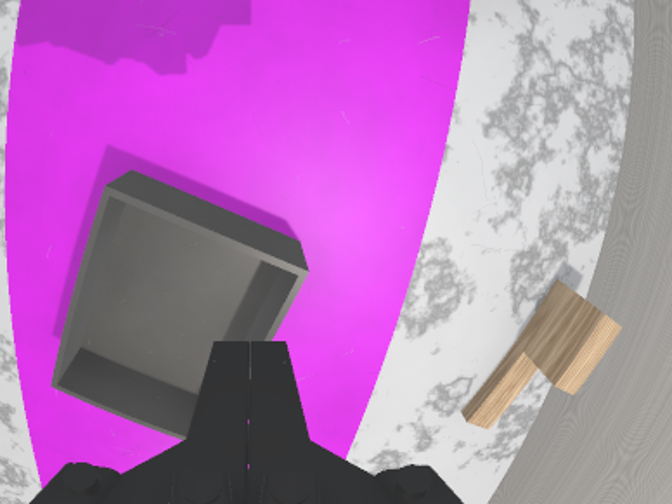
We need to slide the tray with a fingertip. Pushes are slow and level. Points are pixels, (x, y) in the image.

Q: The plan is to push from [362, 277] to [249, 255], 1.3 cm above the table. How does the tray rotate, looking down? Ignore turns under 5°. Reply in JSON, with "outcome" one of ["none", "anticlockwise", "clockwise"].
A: {"outcome": "anticlockwise"}
